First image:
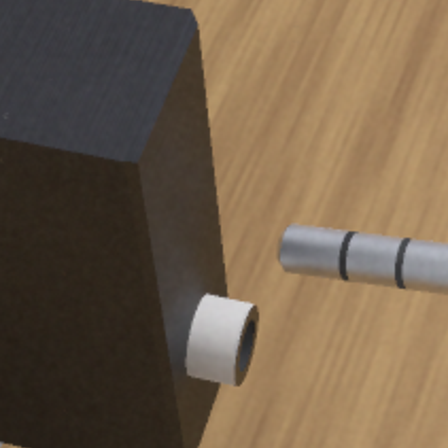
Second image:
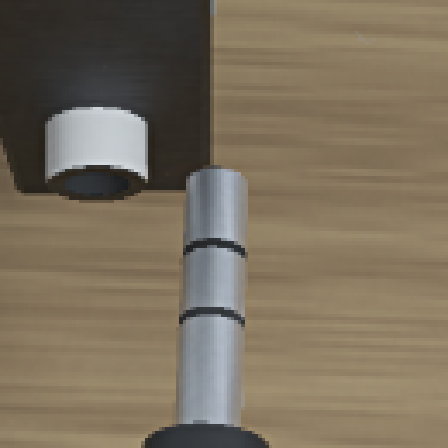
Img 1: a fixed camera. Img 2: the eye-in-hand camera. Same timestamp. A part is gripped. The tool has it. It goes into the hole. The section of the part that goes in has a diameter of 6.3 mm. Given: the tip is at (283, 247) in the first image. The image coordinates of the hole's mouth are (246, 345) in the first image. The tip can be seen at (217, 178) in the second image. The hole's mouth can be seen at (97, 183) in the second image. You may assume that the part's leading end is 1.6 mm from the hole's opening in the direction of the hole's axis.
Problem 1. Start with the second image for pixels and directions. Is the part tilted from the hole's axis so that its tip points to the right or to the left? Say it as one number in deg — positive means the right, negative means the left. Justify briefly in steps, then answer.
Tip at (217, 178)
20 mm back along its center line: (210, 353)
If it were straight, that would be at (224, 369)
The difference has a component of 14.5 px to the left
At about 10.33 px/mm, that's 14.5 / 10.33 = 1.4 mm
Its tail end leans asin(1.4 / 20) = 4° that way, so its tip points to the right
=> 4

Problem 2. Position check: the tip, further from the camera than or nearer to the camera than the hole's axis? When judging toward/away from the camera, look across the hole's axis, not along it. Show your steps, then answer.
The second image: tip at (217, 178), hole at (97, 183)
The first image: tip at (283, 247), hole at (246, 345)
Let g be the gap along the axis, d the offset away from the second image's camera, and s the offset to the right in the second image
s ≈ 12.4 mm
In the second image it looks -0.5 mm out along the axis: 0.93 g + 0.36 d - 0.01 s = -0.5
In the first image it looks -13.2 mm across the axis (down is positive): 0.54 d - 0.84 s = -13.2
Solving: g = 1.6 mm, d = -5.2 mm
=> nearer

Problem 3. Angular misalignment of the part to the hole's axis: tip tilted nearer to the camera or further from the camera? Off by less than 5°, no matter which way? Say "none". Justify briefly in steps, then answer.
If it were straight, the part would be seen about 69° from end-on
It's seen about 57° from end-on
Its tail end leans 69 - 57 = 12° nearer to the camera, so its tip points further from the camera
=> further
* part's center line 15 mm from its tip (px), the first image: (392, 261)
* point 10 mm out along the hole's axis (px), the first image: (322, 361)
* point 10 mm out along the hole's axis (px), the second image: (98, 275)
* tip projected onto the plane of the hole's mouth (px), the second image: (217, 163)
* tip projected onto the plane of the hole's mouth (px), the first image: (271, 245)

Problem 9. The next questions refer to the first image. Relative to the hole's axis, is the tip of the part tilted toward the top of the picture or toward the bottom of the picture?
down

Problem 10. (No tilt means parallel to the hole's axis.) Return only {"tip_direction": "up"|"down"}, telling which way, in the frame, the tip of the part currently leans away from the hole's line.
{"tip_direction": "down"}
